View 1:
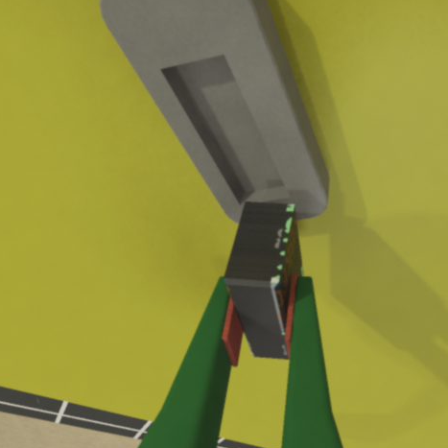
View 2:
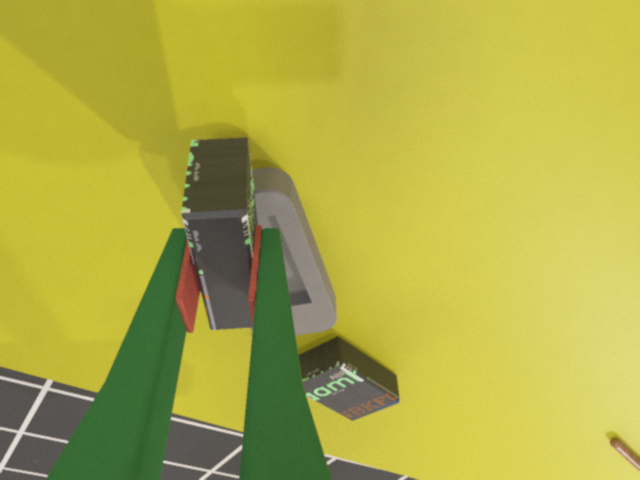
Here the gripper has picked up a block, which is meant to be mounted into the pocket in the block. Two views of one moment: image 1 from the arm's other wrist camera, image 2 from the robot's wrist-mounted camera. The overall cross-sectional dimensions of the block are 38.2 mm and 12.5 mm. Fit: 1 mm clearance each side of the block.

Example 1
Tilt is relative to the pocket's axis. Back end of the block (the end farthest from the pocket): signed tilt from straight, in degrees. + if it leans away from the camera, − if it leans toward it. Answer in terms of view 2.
-2°
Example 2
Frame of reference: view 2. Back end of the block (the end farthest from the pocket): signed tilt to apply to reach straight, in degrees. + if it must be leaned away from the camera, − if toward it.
2°
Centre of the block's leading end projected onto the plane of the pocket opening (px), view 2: [232, 185]
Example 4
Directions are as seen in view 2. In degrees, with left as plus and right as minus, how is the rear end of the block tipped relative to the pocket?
-3°
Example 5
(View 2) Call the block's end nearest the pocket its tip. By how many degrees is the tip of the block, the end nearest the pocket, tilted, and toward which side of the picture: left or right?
3° to the left
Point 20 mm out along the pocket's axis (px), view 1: [217, 201]
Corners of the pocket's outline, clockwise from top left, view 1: [160, 69], [223, 54], [290, 197], [240, 205]
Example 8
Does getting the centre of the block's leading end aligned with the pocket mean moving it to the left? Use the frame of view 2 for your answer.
No
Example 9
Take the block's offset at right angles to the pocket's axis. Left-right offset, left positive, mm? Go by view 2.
12.5 mm
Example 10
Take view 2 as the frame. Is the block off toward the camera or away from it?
toward
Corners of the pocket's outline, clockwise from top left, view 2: [224, 225], [274, 215], [312, 302], [268, 309]
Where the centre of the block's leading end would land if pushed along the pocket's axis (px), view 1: [281, 233]
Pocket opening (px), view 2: [271, 267]
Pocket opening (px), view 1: [233, 141]
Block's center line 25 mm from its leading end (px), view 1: [263, 324]
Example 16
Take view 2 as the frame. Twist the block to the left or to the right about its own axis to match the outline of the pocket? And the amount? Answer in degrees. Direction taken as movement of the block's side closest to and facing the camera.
Left, 14°
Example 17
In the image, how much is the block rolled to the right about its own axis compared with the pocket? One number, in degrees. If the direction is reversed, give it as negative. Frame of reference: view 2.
14
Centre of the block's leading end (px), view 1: [279, 248]
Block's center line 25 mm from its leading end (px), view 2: [226, 277]
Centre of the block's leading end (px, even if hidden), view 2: [230, 200]
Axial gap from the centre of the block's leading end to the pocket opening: 5.7 mm
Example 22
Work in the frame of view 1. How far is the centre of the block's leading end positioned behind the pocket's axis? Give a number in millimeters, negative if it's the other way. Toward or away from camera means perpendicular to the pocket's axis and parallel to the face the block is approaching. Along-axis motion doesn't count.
28.6
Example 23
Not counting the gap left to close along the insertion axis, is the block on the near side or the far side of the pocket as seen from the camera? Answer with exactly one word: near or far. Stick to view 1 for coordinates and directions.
far
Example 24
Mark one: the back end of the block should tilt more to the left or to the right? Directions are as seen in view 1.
right
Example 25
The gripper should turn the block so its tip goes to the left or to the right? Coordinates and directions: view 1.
So the tip goes to the left.
